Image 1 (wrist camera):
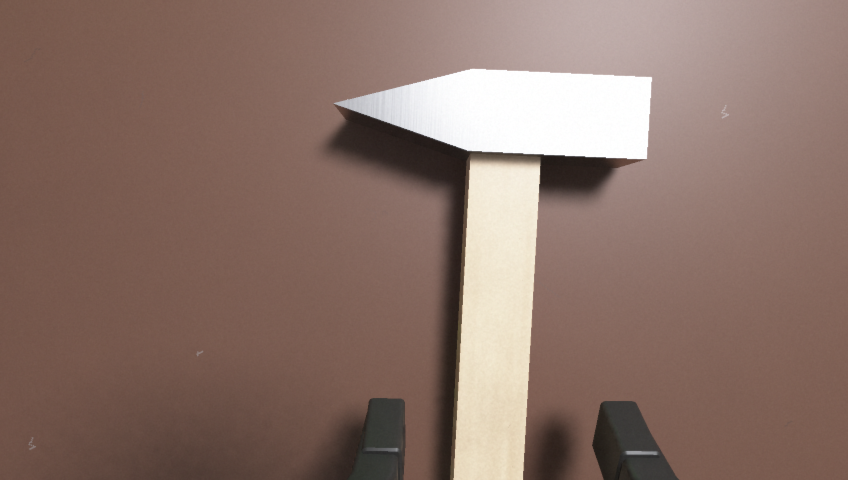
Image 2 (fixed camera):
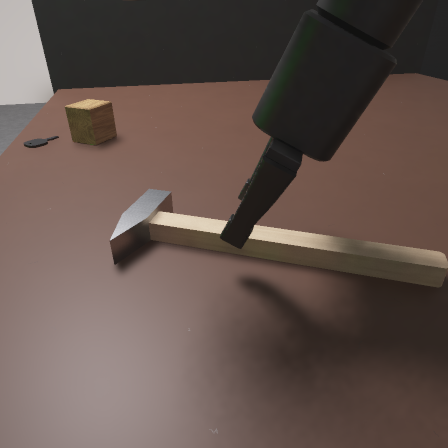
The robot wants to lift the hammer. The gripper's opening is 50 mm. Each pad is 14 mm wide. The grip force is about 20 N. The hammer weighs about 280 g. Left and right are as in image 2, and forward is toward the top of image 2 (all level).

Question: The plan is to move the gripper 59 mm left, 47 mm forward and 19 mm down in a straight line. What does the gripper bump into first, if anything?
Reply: The hammer
